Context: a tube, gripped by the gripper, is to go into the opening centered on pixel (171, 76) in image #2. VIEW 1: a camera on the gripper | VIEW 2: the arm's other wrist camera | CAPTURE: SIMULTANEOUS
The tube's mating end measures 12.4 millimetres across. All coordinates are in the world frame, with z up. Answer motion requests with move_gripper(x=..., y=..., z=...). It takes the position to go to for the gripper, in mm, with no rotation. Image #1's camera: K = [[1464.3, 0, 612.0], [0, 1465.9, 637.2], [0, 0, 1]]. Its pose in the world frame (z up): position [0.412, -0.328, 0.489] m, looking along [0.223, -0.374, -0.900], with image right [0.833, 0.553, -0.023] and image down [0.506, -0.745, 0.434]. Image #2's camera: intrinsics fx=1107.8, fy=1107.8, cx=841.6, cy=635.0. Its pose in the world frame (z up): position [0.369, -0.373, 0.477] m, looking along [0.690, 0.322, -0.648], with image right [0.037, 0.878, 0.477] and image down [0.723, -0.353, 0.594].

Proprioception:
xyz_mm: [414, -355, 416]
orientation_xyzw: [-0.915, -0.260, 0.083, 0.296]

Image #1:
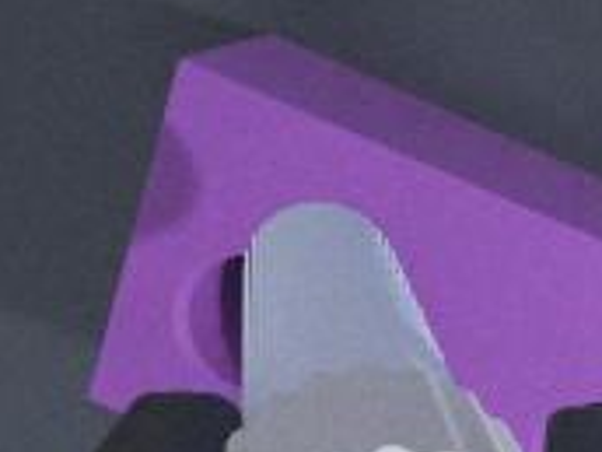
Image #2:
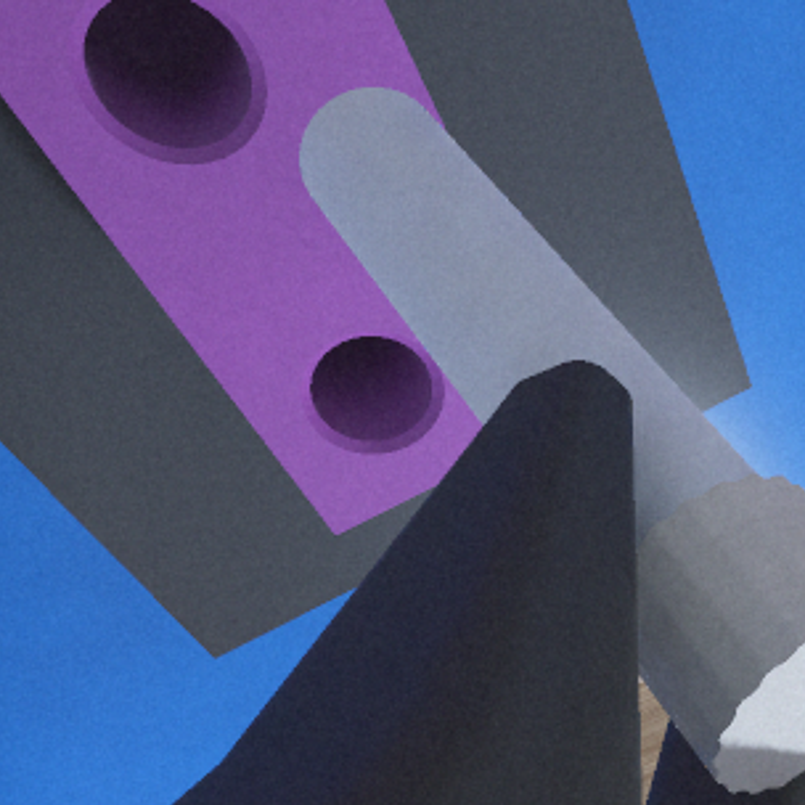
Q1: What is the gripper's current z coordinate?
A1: 416 mm
